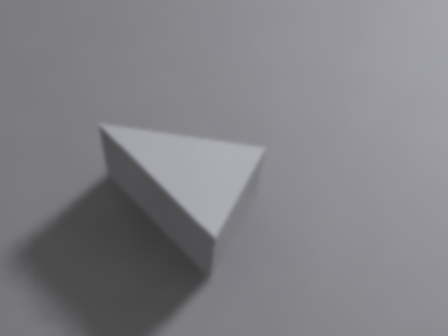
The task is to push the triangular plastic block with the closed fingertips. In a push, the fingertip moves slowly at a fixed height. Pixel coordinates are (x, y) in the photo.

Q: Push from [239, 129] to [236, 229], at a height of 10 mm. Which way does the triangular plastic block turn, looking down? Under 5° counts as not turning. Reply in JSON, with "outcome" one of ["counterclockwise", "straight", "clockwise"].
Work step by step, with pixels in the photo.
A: In the photo, it goes mostly down.
The center of mass is at [191, 193]. Projected to the push's height, it's at [191, 204].
The push's line passes right of the center of mass.
Pushing down, right of the center of mass, turns it clockwise.
Answer: {"outcome": "clockwise"}
